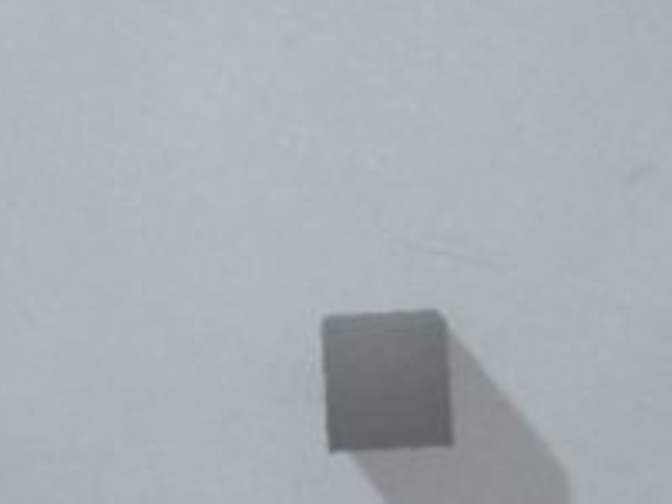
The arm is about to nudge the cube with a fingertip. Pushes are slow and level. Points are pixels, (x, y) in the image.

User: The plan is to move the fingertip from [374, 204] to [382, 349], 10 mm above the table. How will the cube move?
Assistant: It slides along with almost no turn.

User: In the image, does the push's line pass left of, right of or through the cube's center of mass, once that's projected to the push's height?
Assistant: Through it

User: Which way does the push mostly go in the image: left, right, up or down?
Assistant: down
